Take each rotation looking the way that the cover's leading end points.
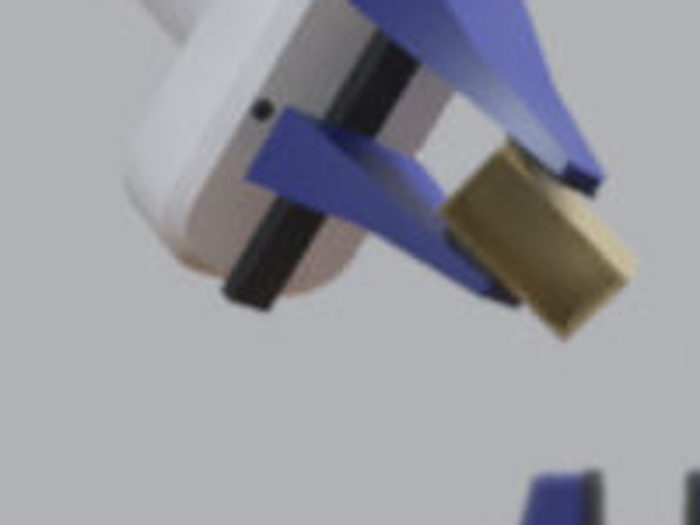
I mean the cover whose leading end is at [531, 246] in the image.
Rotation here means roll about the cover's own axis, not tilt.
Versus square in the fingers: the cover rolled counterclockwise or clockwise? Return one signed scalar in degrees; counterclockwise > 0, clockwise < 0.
13
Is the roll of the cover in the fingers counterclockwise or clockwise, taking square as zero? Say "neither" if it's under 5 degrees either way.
Counterclockwise
